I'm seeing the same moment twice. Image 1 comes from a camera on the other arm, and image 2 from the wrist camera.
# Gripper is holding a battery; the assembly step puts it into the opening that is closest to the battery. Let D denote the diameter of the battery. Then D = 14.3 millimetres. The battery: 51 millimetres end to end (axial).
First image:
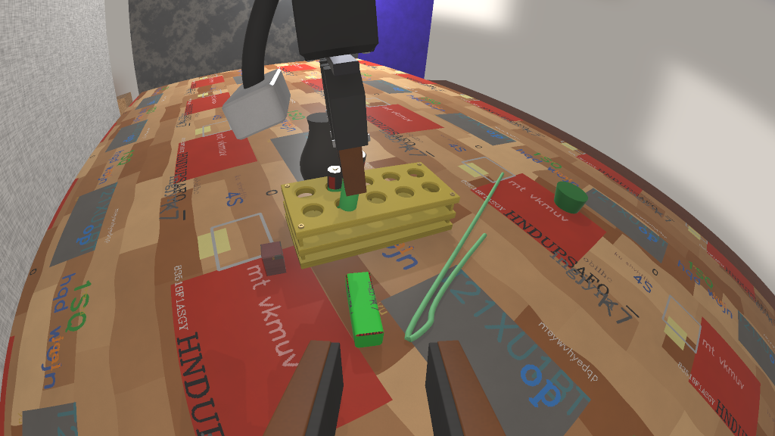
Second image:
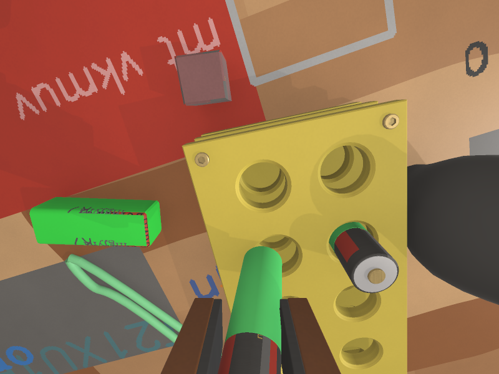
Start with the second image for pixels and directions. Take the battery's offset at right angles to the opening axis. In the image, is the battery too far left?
Yes

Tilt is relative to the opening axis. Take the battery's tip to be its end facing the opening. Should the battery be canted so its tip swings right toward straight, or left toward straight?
Left

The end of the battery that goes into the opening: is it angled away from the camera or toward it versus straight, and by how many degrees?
Toward the camera, 4°
